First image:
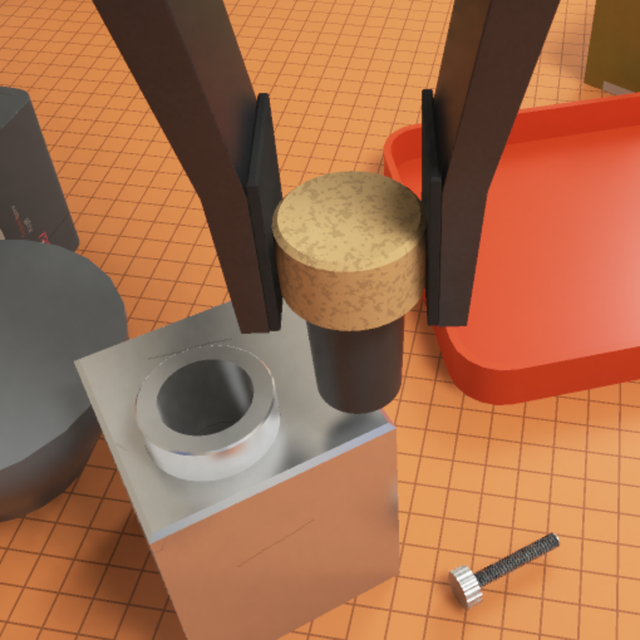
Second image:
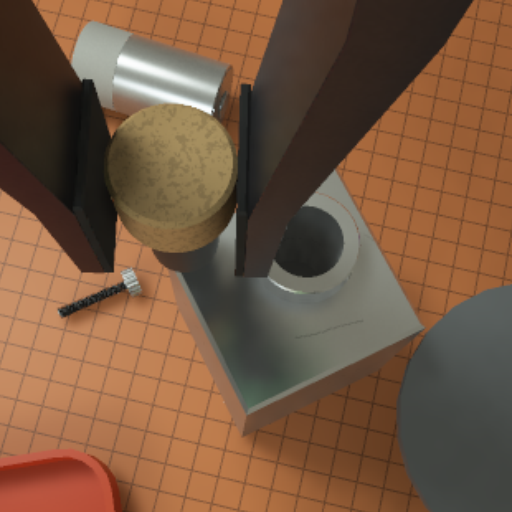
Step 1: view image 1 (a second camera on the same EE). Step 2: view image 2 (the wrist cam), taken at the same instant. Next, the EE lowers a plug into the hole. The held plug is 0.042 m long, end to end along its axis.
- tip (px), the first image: (359, 380)
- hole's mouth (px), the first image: (205, 396)
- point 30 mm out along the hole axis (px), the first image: (177, 287)
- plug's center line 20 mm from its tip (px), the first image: (354, 307)
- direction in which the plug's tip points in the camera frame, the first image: [0.00, 0.72, 0.69]
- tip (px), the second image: (184, 240)
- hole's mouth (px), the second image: (306, 241)
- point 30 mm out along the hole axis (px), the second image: (321, 188)
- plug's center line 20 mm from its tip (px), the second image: (178, 208)
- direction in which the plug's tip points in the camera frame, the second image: [-0.01, 0.18, 0.98]
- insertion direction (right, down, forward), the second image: [-0.01, 0.19, 0.98]
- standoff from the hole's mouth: 1.8 mm
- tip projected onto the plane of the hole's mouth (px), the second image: (185, 242)
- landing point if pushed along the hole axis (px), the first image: (359, 385)

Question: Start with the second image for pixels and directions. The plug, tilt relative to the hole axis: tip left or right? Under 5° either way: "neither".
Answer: neither

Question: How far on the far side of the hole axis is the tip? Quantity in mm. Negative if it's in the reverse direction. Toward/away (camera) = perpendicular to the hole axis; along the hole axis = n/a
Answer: -2.4

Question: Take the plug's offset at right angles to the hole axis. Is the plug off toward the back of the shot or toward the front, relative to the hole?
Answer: Toward the front

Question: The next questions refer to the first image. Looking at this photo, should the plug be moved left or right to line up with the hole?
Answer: It should be moved left.
